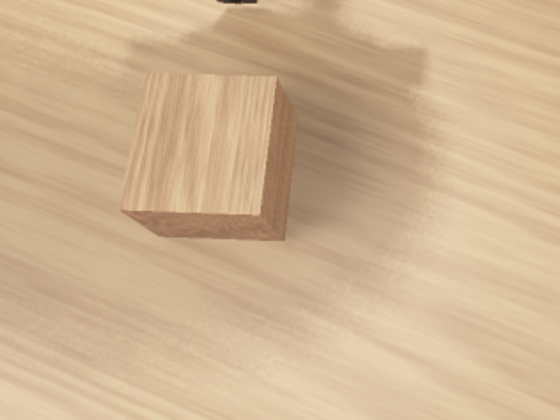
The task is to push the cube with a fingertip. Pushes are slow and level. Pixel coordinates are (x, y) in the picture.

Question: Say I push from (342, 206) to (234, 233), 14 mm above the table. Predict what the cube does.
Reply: It slides, and turns clockwise by about 45° (seen from above).
